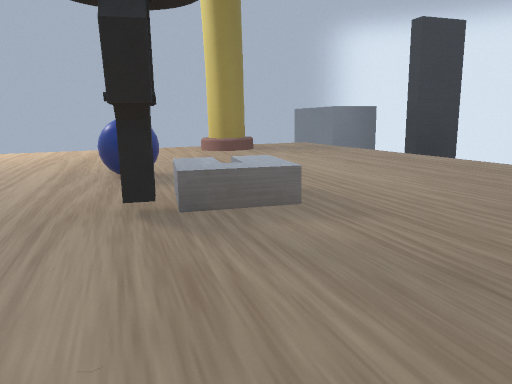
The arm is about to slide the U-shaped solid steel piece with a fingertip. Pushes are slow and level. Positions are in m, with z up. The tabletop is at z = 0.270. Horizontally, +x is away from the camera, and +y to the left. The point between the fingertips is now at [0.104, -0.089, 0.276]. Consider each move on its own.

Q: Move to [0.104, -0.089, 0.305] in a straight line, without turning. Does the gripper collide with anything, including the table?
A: No.

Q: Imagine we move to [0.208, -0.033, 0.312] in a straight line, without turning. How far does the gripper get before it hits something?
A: All the way

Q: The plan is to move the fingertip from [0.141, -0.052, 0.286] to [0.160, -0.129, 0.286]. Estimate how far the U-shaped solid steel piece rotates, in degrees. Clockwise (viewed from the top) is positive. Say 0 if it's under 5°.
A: 26

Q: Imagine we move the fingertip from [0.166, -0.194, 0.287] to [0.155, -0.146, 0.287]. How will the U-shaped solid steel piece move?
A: It slides, and turns counterclockwise by about 10° (seen from above).

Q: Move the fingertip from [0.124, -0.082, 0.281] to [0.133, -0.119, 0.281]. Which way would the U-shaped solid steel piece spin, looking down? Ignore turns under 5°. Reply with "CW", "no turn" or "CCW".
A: no turn

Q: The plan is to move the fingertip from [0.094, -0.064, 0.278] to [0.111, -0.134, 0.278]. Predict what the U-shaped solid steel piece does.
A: It slides, and turns counterclockwise by about 20° (seen from above).

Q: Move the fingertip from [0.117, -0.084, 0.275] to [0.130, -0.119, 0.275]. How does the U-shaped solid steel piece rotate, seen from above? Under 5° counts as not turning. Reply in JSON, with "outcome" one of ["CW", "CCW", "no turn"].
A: {"outcome": "no turn"}

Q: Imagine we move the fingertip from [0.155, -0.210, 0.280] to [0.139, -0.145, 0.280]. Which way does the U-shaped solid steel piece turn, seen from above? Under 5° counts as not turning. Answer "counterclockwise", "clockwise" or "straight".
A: straight

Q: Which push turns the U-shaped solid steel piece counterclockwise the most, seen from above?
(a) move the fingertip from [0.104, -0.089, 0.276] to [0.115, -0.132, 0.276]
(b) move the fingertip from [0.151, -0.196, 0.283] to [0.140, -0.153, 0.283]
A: (a)

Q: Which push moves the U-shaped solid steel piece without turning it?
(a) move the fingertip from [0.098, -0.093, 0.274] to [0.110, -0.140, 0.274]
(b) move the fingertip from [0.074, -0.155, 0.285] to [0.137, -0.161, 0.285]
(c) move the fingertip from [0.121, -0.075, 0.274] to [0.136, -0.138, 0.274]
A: (c)

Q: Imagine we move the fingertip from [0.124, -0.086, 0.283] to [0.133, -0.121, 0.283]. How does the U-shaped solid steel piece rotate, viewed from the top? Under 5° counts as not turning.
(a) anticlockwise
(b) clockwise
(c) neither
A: c
